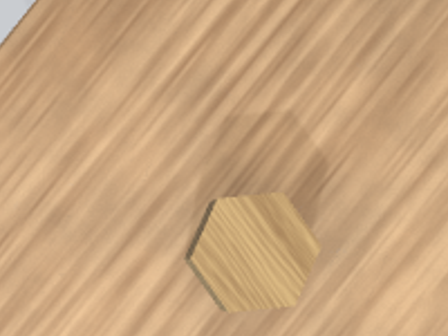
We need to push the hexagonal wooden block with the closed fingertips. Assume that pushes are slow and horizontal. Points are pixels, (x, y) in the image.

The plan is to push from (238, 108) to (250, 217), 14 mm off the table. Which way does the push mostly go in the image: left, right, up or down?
down

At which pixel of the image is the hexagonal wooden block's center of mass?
(251, 252)

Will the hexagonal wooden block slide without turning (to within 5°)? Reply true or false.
true
